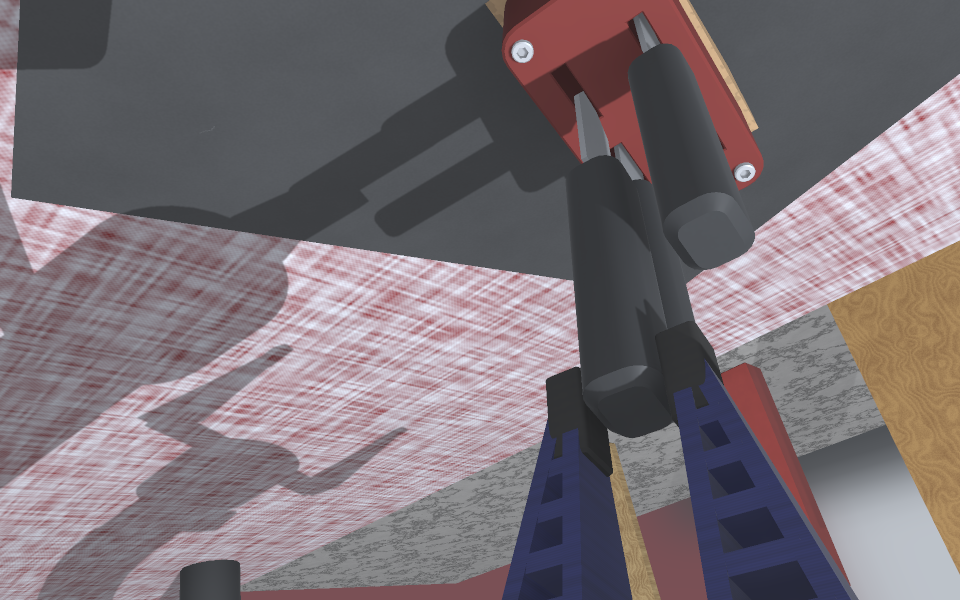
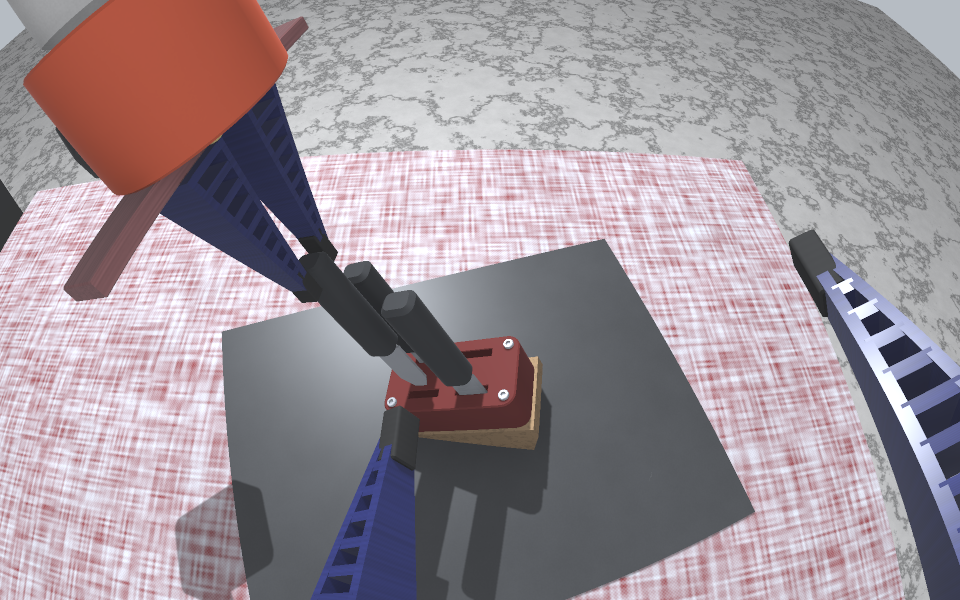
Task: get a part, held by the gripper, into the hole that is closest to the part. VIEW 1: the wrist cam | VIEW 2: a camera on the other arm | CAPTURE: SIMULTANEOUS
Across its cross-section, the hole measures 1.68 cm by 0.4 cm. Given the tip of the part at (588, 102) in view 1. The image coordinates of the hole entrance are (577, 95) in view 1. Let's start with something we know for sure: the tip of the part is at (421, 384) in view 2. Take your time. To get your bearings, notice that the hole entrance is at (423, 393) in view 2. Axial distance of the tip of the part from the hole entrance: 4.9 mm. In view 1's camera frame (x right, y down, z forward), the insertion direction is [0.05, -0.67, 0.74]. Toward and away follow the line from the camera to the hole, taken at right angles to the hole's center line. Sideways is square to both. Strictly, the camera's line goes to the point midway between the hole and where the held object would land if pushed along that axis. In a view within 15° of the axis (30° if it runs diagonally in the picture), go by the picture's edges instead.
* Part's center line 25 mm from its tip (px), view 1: (597, 157)
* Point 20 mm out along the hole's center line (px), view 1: (581, 137)
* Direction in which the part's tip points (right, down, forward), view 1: [0.04, -0.67, 0.75]
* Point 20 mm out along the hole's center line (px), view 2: (403, 374)
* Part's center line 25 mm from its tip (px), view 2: (396, 359)
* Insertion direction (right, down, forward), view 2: [0.37, 0.58, 0.72]
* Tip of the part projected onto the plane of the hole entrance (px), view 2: (425, 389)
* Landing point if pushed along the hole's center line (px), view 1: (587, 93)
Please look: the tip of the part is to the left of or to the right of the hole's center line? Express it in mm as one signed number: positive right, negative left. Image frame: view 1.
2.6
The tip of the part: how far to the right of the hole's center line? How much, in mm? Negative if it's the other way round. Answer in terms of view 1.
2.6
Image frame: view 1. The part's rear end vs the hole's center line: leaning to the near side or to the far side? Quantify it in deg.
0 deg
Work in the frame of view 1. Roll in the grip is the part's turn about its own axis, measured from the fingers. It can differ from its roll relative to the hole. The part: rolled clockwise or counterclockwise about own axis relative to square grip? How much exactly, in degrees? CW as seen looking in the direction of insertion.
0 deg
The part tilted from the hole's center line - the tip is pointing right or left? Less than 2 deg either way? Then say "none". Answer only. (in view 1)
none
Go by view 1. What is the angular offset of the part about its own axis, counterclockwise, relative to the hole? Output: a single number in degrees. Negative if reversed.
-3
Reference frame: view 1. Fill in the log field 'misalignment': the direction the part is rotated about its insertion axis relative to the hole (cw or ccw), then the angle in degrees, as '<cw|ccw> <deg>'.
cw 3
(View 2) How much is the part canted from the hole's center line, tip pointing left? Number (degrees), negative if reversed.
0
